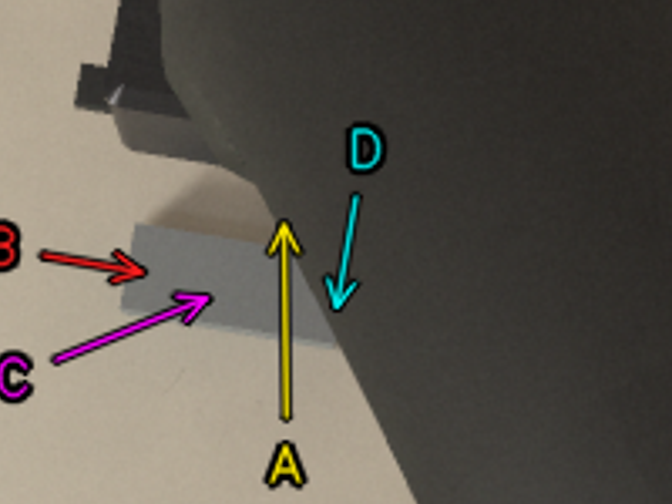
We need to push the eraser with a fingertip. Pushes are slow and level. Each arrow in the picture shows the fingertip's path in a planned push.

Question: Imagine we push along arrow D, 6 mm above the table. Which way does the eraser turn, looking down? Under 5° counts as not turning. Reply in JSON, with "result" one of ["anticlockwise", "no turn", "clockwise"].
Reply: {"result": "clockwise"}
